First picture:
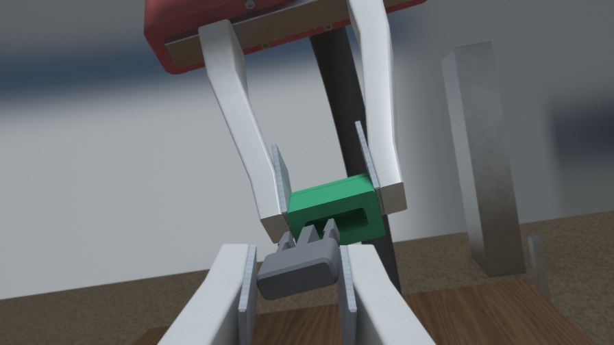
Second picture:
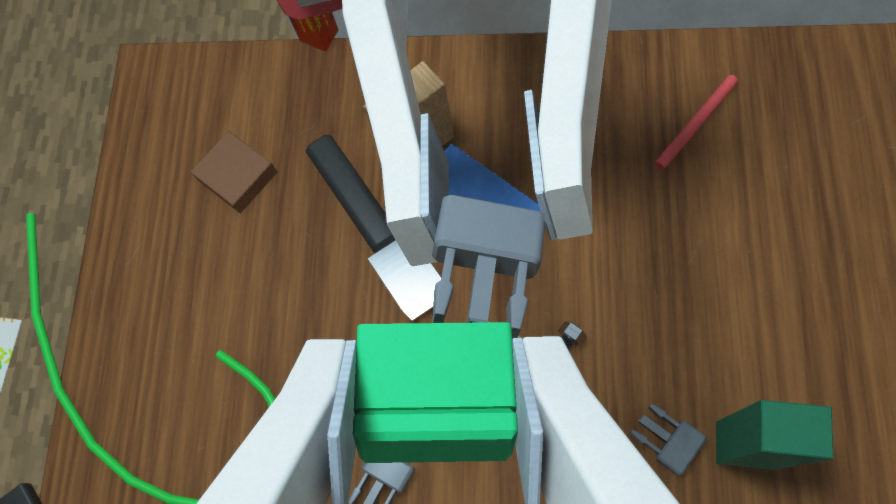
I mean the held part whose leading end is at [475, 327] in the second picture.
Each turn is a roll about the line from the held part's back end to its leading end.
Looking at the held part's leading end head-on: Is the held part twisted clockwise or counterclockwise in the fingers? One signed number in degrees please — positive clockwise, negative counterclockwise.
23

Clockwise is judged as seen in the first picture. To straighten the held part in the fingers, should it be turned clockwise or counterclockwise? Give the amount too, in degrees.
clockwise, 23 deg

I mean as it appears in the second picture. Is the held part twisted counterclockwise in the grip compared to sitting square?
no
